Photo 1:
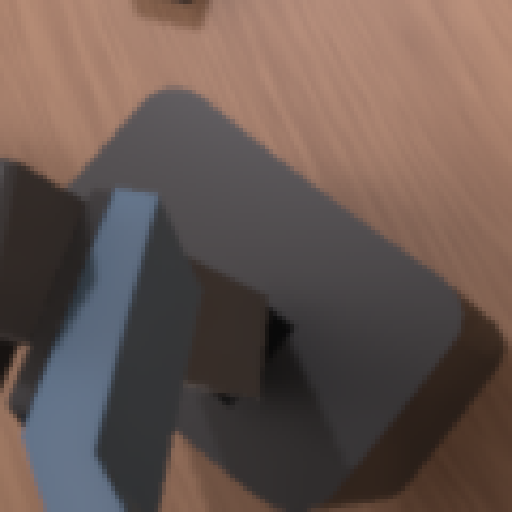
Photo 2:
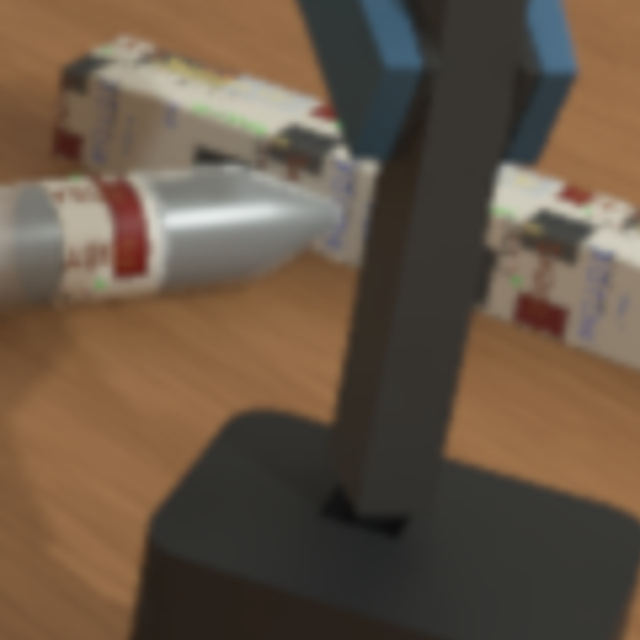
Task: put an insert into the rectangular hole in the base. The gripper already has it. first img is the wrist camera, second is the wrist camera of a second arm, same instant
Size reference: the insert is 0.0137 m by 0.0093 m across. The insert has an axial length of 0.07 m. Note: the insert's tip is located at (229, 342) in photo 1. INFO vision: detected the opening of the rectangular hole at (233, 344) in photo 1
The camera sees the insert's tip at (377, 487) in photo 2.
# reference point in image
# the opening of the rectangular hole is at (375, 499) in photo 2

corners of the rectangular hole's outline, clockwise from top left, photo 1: (237, 280), (296, 327), (229, 408), (171, 359)
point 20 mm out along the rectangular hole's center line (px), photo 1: (178, 325)
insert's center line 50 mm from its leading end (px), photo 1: (58, 278)
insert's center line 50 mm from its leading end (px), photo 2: (450, 89)
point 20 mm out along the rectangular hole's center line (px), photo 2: (404, 348)
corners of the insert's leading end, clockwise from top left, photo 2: (332, 460), (394, 460), (424, 515), (359, 515)
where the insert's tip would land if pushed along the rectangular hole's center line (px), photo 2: (375, 499)
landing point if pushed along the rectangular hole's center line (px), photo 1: (233, 343)
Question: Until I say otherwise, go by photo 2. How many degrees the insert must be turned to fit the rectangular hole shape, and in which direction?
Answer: 33° clockwise
